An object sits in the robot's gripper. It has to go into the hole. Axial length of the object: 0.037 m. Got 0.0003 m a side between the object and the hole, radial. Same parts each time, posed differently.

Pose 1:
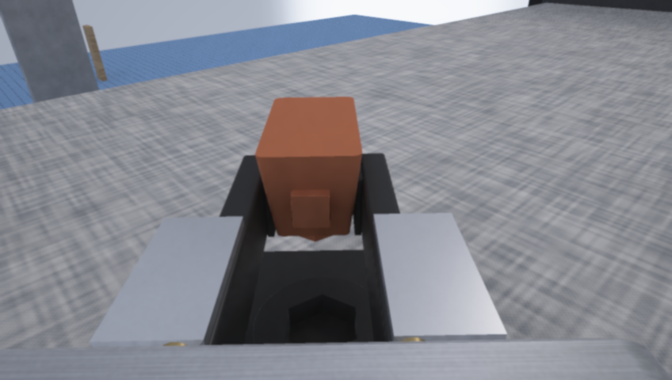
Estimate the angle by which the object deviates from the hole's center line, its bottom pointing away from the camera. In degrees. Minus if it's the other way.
0

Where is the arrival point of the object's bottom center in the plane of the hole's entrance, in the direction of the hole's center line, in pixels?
(318, 287)

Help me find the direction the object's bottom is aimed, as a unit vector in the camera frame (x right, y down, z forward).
[0.01, 0.87, 0.50]

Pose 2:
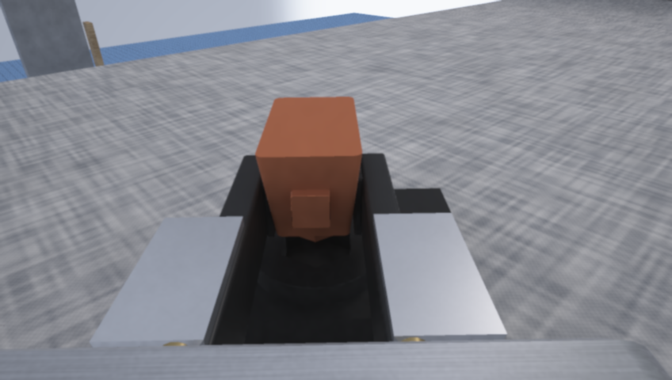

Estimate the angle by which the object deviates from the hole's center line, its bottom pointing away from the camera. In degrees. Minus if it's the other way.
0

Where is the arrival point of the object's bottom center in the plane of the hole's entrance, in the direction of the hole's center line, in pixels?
(316, 241)

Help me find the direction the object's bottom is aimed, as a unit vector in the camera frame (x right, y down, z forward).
[0.01, 0.87, 0.50]

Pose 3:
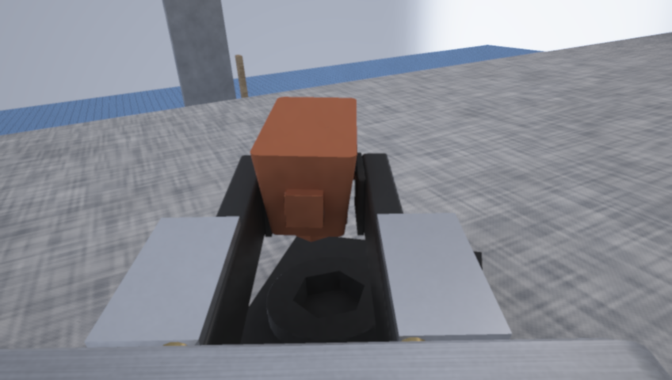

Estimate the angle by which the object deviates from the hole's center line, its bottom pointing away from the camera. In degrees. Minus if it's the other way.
+4

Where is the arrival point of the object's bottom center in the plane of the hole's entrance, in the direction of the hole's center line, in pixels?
(319, 291)

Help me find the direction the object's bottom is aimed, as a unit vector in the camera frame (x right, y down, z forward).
[0.00, 0.87, 0.50]

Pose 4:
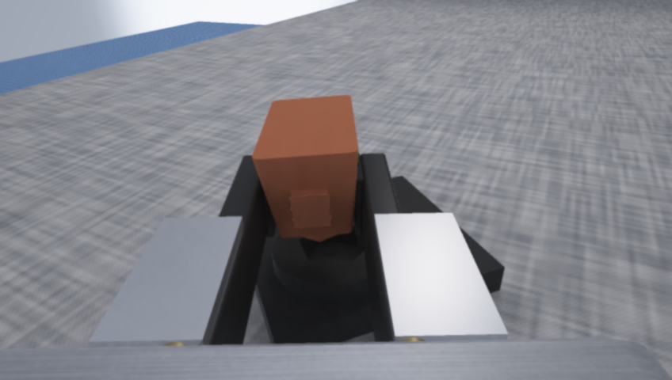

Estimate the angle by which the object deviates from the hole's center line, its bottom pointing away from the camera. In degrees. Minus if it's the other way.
0

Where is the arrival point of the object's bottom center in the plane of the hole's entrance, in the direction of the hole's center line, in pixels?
(322, 255)

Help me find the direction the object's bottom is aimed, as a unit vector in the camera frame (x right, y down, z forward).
[0.07, 0.87, 0.49]

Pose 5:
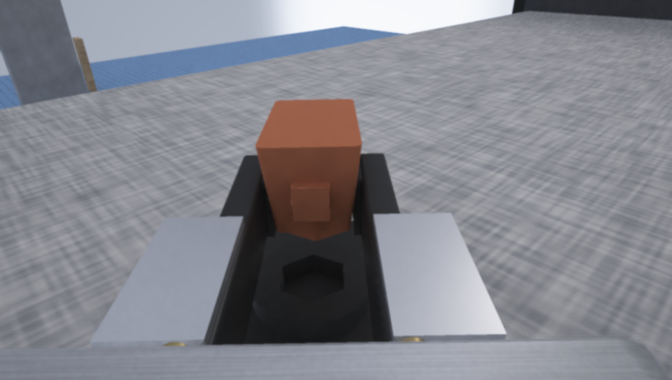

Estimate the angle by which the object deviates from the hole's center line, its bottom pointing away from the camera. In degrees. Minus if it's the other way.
-2

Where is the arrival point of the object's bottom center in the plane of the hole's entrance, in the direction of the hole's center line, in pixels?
(318, 282)

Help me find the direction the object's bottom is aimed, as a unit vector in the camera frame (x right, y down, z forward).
[0.02, 0.90, 0.44]

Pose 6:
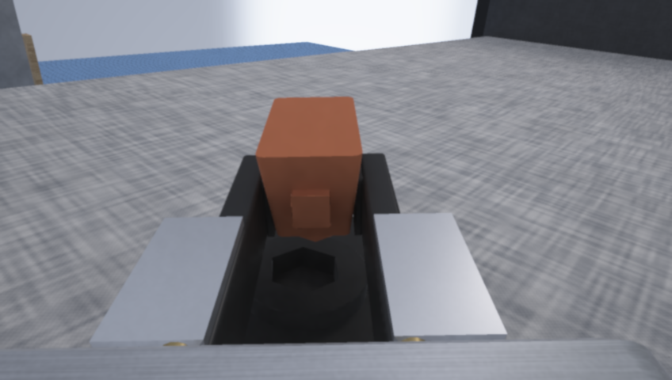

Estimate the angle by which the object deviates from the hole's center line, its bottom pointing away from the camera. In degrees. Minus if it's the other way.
+3

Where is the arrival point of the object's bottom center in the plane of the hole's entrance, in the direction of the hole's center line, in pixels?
(314, 268)

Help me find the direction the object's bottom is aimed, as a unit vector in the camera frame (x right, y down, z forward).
[0.01, 0.87, 0.50]

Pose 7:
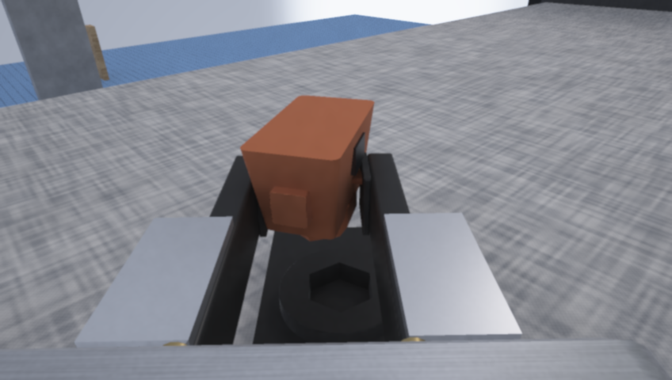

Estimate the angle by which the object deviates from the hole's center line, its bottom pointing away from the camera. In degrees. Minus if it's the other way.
0

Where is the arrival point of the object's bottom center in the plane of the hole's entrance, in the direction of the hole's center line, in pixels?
(321, 289)

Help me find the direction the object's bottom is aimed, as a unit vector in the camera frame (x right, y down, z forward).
[0.01, 0.87, 0.50]

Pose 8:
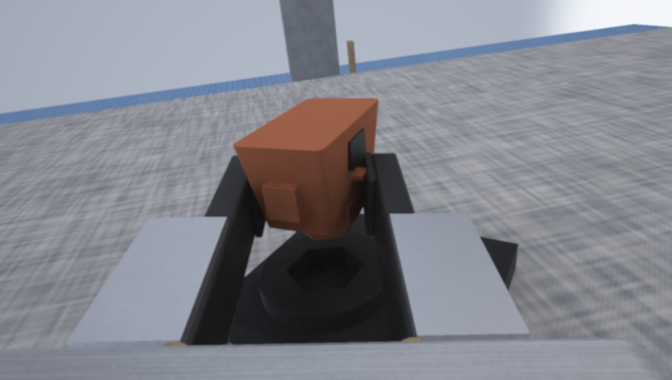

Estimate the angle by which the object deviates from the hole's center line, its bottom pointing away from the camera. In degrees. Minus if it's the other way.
0

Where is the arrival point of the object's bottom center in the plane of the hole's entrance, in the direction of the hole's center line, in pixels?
(331, 260)

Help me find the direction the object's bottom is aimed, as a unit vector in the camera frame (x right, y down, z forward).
[0.10, 0.89, 0.44]
